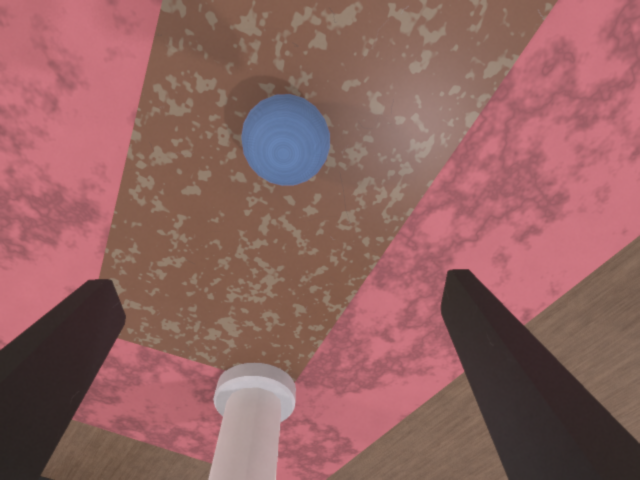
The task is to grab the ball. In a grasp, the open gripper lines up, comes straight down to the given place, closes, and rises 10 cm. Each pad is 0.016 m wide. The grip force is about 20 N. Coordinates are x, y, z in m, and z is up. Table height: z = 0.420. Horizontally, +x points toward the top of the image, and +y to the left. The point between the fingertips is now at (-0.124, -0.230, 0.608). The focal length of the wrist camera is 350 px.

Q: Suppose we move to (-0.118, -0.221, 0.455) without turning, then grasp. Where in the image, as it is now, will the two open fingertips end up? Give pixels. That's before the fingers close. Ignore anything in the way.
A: (215, 139) and (354, 135)

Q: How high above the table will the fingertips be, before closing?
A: 0.035 m

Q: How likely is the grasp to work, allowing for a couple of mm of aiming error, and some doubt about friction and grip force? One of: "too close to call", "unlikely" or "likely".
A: likely
